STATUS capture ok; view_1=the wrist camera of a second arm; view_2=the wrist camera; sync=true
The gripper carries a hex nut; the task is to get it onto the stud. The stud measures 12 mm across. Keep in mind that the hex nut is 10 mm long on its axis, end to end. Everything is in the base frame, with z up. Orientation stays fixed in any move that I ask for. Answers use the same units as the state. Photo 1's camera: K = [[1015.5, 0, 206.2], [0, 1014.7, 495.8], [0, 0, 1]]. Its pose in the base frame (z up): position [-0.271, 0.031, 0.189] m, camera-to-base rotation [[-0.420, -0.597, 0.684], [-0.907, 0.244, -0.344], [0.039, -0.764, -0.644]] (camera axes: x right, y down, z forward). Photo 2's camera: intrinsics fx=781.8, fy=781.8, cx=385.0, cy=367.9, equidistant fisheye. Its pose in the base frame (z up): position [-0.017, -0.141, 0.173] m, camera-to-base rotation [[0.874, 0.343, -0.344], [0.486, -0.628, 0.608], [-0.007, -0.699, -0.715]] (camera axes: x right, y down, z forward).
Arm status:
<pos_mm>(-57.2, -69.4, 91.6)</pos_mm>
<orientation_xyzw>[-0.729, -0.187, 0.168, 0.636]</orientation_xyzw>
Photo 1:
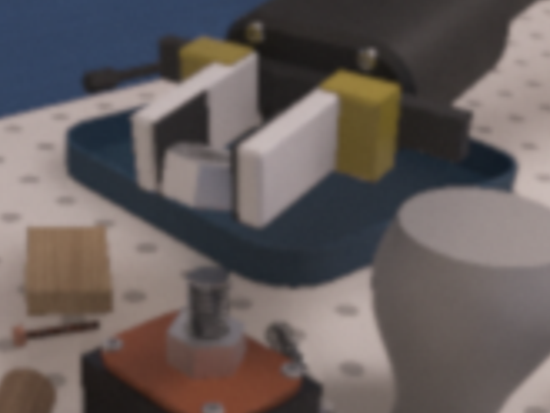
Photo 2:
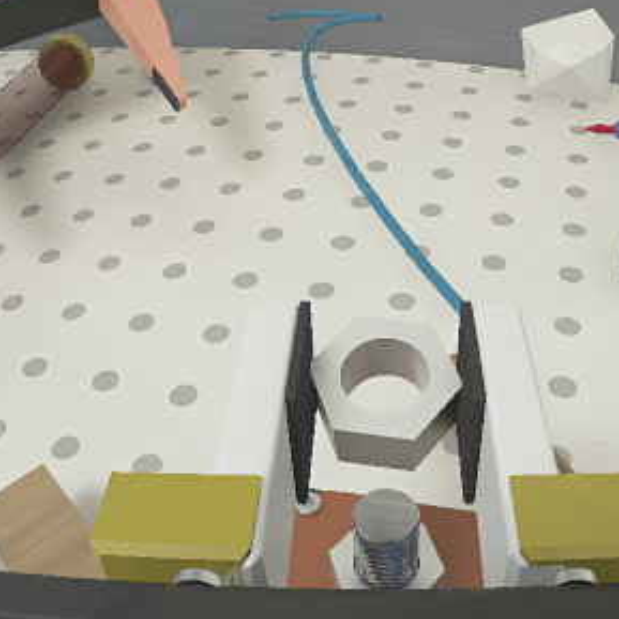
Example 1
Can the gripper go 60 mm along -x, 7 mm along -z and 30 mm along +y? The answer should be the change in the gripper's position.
(-60.0, 30.0, -7.0)
